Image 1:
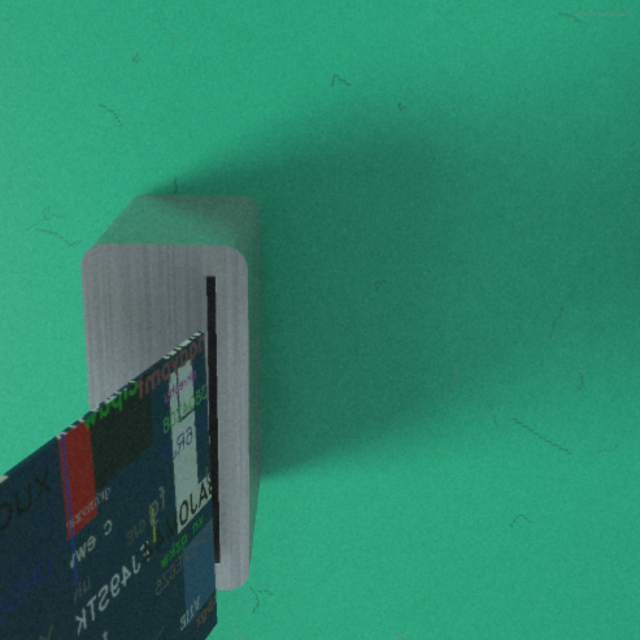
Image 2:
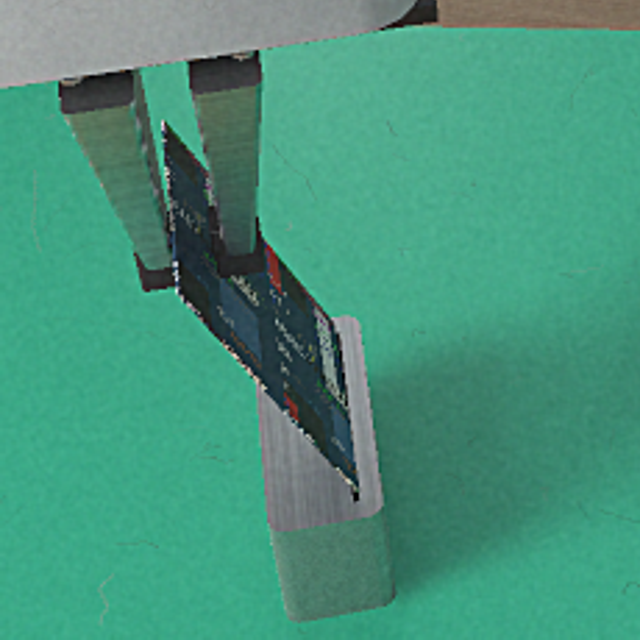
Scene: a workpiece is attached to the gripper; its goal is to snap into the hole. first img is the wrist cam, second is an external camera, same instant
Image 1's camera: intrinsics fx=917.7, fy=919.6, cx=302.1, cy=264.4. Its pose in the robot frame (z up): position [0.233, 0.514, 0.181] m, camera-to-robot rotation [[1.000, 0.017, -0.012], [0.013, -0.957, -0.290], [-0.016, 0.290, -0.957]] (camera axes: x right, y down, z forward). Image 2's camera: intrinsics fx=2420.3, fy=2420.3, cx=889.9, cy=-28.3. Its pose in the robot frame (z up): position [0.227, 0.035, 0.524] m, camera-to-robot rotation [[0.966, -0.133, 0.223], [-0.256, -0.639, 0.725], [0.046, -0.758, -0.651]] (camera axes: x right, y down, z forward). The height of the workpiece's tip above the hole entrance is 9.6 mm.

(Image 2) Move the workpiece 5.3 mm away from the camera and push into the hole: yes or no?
No. Tilt the workpiece's tail end 21 degrees right, pivoting on its leading end. Then make that move, and guide it straight in.
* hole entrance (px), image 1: [213, 427]
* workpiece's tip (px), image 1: [209, 484]
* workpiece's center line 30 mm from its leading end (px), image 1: [107, 593]
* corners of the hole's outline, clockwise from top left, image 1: [206, 281], [215, 281], [219, 560], [211, 560]
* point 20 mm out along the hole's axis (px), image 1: [198, 488]
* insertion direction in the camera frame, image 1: [0.02, -0.29, 0.96]
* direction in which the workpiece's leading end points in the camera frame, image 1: [0.37, -0.28, 0.88]
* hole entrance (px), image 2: [346, 414]
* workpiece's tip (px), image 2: [345, 405]
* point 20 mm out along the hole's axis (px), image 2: [338, 362]
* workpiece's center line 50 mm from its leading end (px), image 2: [247, 293]
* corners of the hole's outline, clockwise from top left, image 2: [333, 335], [339, 334], [359, 497], [353, 498]
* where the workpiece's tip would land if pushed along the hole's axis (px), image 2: [349, 430]
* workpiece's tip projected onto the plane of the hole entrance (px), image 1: [215, 455]
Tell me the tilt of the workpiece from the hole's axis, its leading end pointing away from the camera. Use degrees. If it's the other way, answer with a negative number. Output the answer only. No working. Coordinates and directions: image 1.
-6
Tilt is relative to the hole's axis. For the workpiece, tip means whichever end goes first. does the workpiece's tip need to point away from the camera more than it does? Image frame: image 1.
yes
